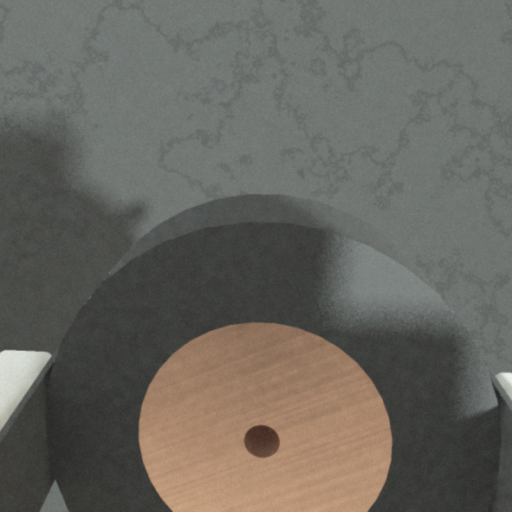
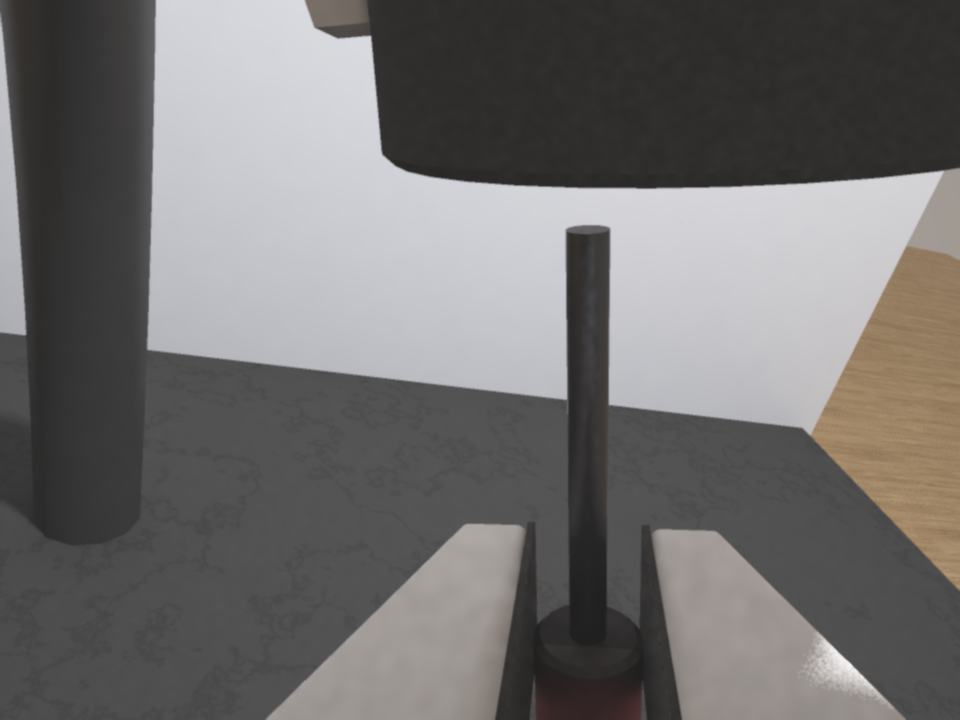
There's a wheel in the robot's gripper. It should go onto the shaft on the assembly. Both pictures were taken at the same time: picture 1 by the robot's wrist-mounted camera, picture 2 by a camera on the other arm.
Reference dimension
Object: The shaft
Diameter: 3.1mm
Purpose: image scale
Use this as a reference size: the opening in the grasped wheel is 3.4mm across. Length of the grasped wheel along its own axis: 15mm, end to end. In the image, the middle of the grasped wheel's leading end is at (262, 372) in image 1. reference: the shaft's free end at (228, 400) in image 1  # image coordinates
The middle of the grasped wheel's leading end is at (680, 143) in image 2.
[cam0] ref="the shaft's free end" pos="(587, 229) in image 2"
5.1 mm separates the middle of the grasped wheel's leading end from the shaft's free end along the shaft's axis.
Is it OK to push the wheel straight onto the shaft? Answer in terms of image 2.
Not yet. Move the wheel 6.3 mm left and 4.4 mm towards the camera. Then guide it straight on.
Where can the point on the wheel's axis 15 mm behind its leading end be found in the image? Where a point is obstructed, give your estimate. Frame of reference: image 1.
(261, 439)
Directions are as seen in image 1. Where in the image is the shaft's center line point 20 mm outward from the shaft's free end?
(217, 495)
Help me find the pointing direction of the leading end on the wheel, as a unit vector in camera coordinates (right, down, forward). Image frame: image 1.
[0.15, -0.18, 0.97]
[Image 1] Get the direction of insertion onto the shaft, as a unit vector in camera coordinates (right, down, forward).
[0.15, -0.18, 0.97]
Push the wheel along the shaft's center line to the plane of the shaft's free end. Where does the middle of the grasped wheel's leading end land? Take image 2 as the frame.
(677, 216)
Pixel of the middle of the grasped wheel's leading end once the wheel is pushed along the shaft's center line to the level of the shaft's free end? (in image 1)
(262, 354)
